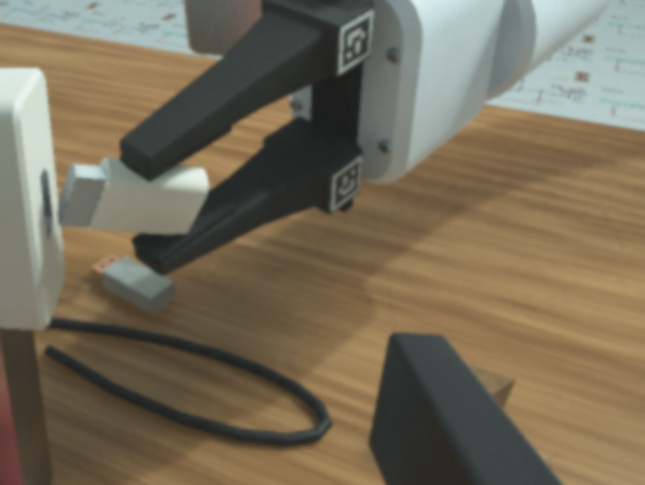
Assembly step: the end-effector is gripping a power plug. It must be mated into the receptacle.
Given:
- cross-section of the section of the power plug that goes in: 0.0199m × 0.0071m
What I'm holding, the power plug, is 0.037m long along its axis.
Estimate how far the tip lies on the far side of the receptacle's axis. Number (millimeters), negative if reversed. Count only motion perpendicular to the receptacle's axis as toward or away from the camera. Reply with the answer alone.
-1.3
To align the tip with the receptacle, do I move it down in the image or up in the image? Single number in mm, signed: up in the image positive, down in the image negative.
-3.0
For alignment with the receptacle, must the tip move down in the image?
yes
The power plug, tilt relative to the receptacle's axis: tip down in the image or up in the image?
up
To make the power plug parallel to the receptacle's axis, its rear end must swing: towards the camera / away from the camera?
towards
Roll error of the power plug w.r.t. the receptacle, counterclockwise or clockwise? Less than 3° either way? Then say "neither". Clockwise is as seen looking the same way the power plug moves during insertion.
counterclockwise
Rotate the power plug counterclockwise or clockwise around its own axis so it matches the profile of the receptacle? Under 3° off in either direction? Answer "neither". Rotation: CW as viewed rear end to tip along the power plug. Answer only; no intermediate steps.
clockwise
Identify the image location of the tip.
[65, 191]
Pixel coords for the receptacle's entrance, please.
[47, 202]
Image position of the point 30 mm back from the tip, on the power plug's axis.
[170, 199]
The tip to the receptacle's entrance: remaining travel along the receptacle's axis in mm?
5.3 mm
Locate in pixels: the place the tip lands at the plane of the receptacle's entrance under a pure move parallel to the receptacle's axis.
[46, 191]
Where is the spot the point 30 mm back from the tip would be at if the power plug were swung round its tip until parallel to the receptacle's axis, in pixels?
[177, 195]
